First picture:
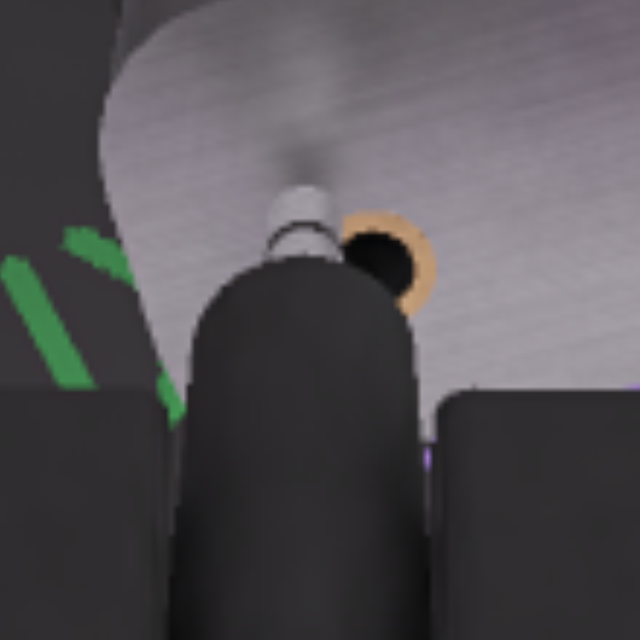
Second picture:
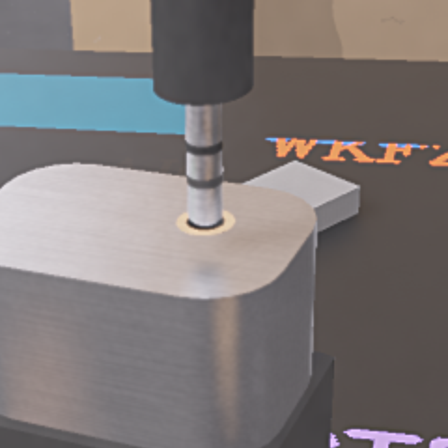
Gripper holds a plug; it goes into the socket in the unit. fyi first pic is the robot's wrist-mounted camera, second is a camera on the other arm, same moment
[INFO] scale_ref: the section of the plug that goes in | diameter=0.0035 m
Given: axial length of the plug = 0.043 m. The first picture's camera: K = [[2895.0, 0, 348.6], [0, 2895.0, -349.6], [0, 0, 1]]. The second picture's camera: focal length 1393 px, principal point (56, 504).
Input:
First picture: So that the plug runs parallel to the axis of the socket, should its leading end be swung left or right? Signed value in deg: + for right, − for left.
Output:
0
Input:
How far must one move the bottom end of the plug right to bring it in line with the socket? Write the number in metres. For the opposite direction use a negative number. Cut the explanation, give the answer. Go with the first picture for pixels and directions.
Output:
0.0031
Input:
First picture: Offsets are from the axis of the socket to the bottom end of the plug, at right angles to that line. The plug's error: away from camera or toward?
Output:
Toward the camera.
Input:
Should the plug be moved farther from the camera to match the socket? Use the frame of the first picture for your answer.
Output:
Yes
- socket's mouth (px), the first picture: (372, 269)
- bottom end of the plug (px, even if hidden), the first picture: (305, 216)
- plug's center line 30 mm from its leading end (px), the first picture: (300, 567)
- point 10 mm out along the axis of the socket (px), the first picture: (377, 370)
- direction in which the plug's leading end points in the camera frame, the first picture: [-0.01, -0.24, 0.97]
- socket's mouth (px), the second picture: (205, 221)
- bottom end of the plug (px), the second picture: (205, 220)
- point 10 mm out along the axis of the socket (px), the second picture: (203, 131)
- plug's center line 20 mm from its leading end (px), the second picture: (202, 22)
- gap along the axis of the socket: 0.0028 m
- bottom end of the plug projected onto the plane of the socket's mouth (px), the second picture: (206, 245)
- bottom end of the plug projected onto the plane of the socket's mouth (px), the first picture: (305, 190)
